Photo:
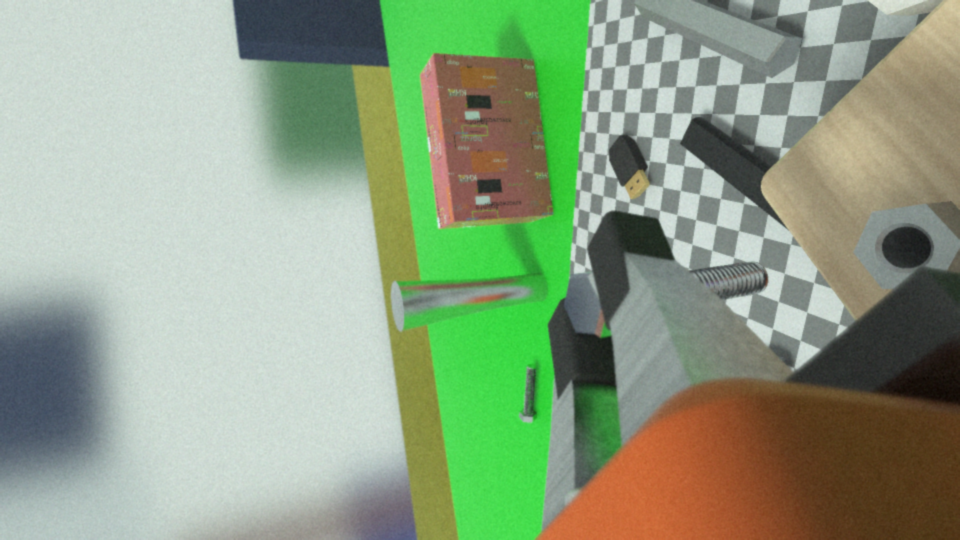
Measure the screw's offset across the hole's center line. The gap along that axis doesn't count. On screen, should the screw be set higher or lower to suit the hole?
higher
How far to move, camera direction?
16.2 mm toward the camera.
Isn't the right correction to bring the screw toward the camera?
Yes
